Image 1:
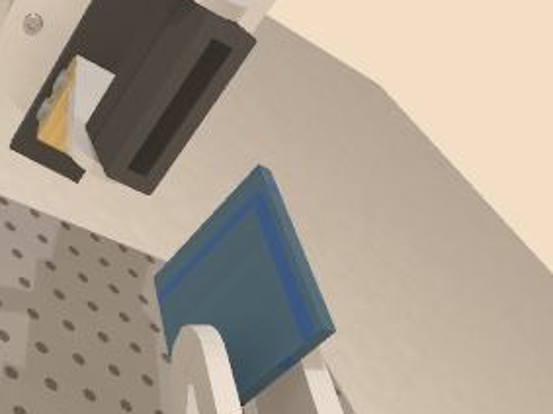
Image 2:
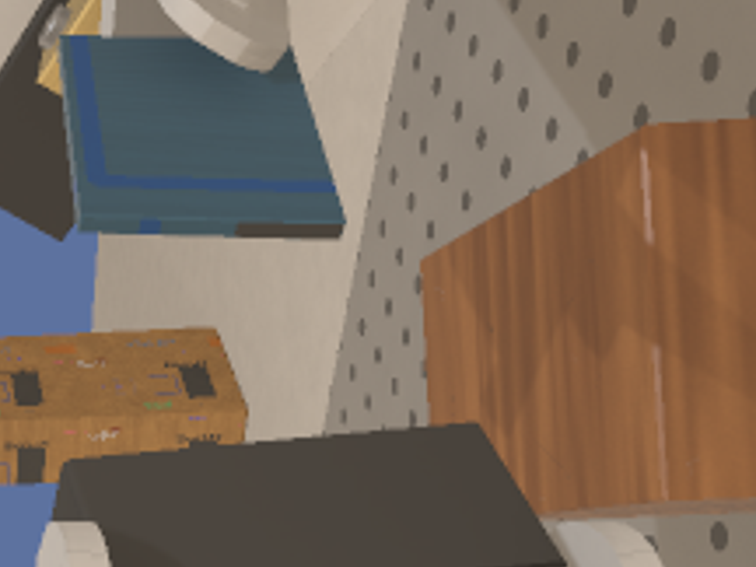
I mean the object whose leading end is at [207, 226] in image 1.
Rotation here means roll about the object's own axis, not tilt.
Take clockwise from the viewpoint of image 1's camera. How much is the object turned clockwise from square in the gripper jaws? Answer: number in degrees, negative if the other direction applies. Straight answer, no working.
26
